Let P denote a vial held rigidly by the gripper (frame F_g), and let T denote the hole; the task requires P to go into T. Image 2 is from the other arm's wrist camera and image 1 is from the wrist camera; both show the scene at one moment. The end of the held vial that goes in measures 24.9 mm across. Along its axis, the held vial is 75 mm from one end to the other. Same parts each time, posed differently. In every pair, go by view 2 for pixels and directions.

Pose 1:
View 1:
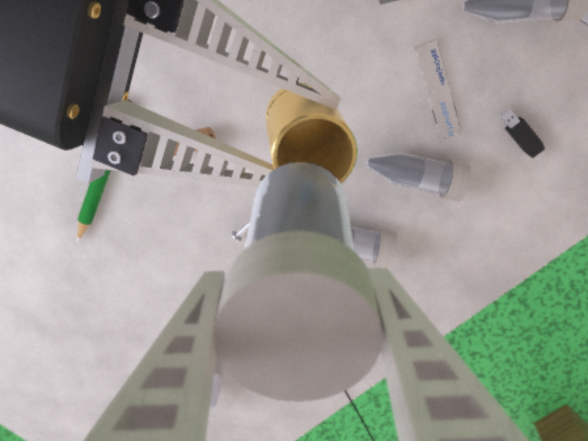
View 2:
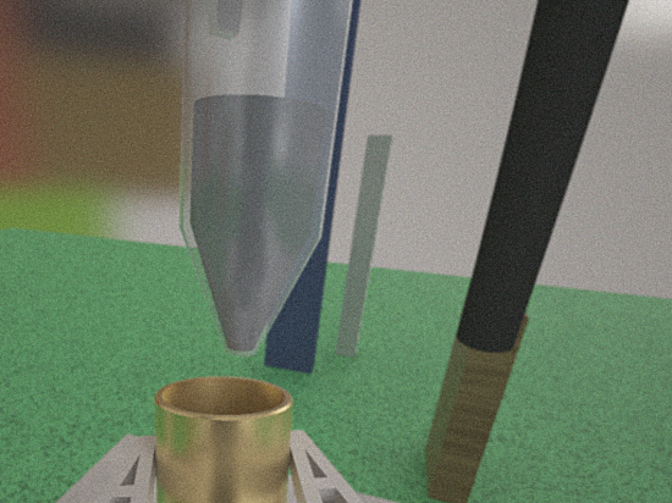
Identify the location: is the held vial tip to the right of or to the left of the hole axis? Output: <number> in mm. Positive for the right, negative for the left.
3
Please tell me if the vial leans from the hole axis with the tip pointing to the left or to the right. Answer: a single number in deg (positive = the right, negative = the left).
-3
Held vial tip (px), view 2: [240, 350]
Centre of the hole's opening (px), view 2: [223, 394]

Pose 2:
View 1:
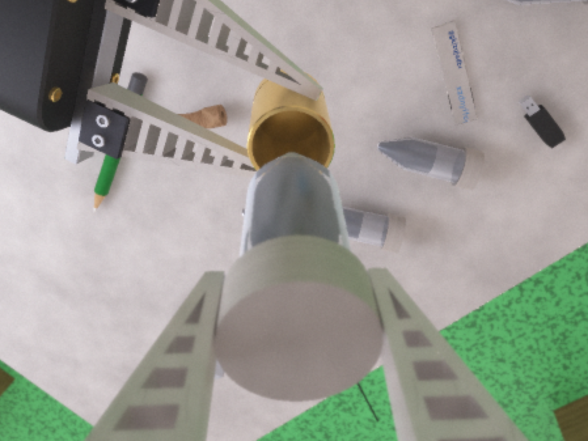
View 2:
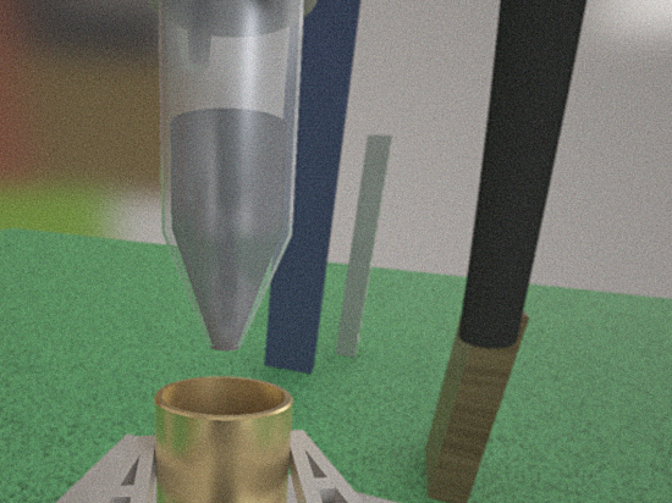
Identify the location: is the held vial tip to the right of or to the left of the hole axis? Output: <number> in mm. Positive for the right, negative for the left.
0
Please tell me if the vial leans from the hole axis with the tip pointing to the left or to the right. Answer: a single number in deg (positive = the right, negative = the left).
0
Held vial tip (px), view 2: [224, 347]
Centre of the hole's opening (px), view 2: [223, 394]
